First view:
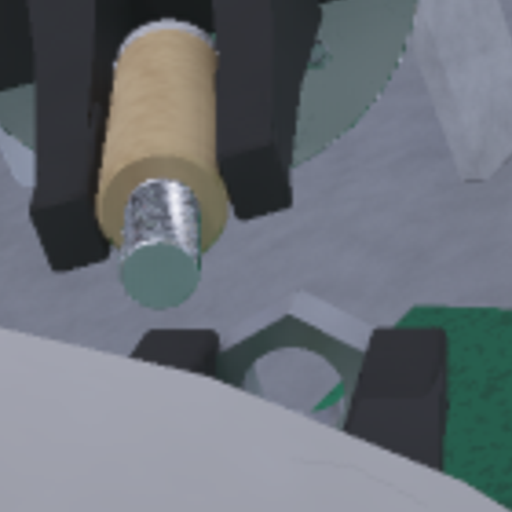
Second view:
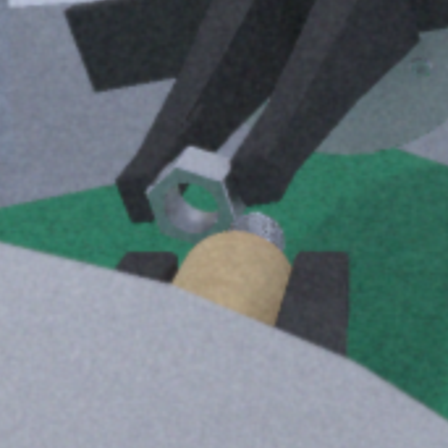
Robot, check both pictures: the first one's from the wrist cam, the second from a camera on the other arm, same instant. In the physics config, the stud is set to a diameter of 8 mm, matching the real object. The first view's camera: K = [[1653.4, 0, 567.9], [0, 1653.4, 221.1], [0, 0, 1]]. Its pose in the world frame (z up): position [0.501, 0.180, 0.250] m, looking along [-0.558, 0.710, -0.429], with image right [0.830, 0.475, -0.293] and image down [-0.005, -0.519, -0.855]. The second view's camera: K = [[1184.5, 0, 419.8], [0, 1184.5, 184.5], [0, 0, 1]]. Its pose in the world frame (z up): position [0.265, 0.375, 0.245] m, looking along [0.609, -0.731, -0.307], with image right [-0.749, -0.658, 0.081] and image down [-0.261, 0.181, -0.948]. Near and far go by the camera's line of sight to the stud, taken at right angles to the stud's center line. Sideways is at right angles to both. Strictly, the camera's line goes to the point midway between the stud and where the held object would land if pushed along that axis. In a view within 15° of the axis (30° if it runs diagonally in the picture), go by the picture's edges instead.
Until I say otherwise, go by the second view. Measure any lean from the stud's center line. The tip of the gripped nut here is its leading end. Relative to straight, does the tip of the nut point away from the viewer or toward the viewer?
away

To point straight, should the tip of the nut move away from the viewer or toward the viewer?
toward

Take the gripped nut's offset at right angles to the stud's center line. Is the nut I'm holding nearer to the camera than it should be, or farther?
It's farther than it should be.

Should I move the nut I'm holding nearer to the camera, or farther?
I should move it nearer.

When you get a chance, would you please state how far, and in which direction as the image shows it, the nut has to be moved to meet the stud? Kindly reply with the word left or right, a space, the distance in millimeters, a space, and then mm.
right 10.2 mm

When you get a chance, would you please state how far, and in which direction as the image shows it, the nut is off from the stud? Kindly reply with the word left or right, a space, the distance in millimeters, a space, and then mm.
left 10.2 mm

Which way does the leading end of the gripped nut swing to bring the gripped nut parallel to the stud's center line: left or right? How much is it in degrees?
Right, 2 degrees

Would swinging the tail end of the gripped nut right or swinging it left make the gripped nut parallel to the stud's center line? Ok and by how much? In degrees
Left, 2 degrees
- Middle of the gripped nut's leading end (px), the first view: [304, 366]
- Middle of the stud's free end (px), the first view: [159, 275]
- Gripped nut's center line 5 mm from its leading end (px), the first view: [296, 388]
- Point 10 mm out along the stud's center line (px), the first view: [157, 322]
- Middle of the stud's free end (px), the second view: [255, 240]
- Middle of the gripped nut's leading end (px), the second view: [190, 208]
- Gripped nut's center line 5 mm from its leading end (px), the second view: [201, 193]
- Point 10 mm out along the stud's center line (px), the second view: [265, 217]
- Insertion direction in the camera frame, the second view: [0.00, 0.28, -0.96]
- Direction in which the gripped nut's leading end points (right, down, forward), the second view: [-0.15, 0.45, -0.88]
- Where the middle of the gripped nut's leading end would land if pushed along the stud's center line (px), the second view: [160, 257]
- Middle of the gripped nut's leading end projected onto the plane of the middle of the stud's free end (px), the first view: [293, 260]
